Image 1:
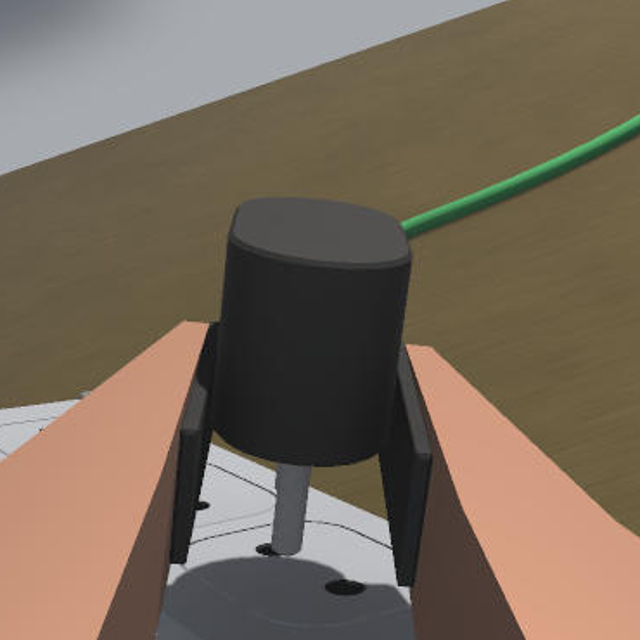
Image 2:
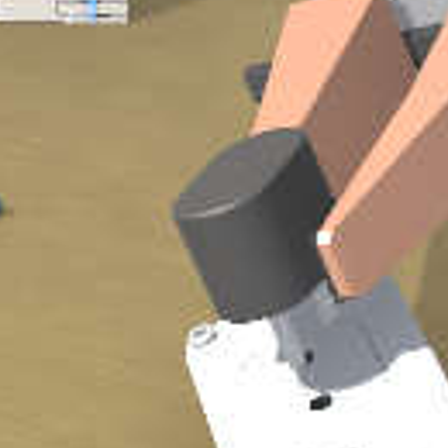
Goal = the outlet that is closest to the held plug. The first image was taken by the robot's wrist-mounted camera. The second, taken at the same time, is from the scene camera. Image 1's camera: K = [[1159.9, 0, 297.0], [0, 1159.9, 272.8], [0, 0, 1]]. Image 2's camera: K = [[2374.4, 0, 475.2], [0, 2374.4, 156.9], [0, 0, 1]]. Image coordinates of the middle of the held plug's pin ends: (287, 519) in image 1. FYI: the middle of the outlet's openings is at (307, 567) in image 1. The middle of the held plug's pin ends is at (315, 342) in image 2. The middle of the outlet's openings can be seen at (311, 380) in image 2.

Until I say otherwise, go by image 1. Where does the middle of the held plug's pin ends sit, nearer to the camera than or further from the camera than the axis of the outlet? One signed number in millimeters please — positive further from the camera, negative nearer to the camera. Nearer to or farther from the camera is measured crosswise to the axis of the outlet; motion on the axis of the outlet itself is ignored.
-2.9
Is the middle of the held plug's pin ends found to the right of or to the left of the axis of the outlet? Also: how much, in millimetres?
left, 3.2 mm
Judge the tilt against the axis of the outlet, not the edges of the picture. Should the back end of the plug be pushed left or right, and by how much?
Left, 6°
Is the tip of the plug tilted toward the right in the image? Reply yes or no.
no
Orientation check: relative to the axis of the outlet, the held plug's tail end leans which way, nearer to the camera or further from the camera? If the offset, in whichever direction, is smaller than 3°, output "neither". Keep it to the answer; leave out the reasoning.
nearer
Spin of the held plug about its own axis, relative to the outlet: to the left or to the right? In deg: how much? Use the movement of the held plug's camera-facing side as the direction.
left, 34°
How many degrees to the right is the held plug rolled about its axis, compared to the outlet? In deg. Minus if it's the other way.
-34
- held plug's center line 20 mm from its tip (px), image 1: (301, 393)
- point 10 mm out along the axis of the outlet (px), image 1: (308, 504)
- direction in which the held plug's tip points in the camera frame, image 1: [-0.11, 0.96, 0.25]
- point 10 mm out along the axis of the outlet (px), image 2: (296, 347)
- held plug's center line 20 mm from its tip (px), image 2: (281, 267)
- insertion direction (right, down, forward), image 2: [0.30, 0.81, 0.51]
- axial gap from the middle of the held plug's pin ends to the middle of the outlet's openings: 8.6 mm
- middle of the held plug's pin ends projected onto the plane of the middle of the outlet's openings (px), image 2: (327, 371)
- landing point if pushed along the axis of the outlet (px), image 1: (286, 574)
